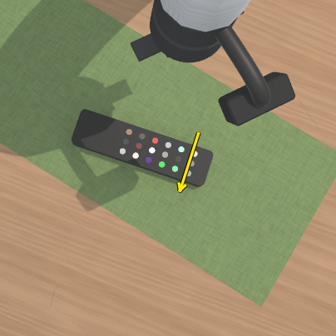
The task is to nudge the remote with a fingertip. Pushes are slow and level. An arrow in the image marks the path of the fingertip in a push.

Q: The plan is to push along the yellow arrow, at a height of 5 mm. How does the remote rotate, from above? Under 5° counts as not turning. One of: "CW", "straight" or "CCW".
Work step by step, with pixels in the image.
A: The push goes from (198, 133) to (180, 190).
In the image, it goes mostly down.
The center of mass is at (141, 148).
The push's line passes right of the center of mass.
Pushing down, right of the center of mass, turns it clockwise.
Answer: CW
